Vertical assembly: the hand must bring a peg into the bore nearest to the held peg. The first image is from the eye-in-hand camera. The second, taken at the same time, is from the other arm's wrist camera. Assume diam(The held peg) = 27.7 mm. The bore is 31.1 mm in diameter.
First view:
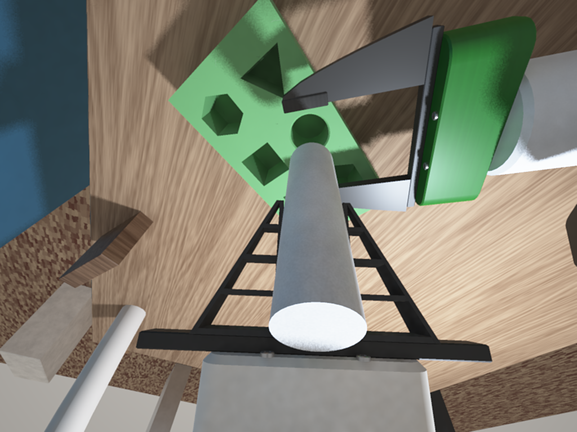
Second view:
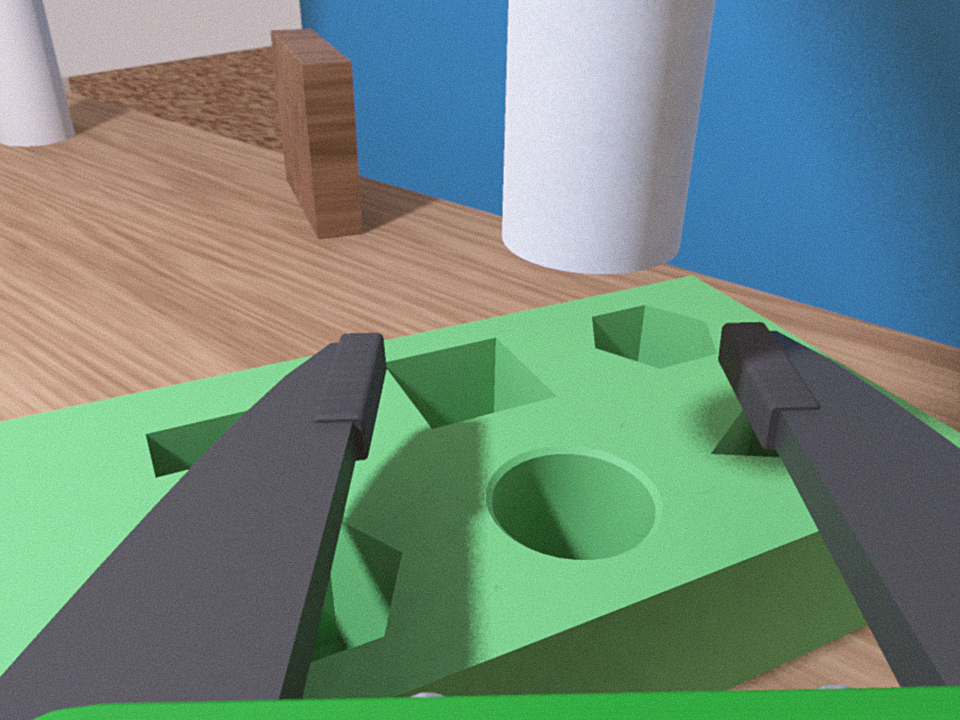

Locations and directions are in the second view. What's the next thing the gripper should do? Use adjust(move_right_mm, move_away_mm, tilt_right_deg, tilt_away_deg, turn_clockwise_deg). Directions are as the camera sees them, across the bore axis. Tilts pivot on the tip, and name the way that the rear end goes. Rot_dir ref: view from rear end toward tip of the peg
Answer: adjust(1.0, 0.6, 0, 0, 0)
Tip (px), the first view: [311, 163]
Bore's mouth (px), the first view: [309, 134]
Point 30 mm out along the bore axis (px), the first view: [309, 148]
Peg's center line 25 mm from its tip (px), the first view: [311, 182]
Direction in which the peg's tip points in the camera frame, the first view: [0.06, -0.61, 0.79]
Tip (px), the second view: [590, 238]
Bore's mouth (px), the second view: [573, 497]
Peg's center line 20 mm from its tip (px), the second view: [601, 108]
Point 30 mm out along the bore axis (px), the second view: [585, 361]
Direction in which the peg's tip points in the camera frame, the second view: [-0.01, 0.86, 0.50]
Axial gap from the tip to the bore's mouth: 52.7 mm
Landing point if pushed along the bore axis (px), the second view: [567, 499]
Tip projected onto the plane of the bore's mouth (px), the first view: [310, 135]
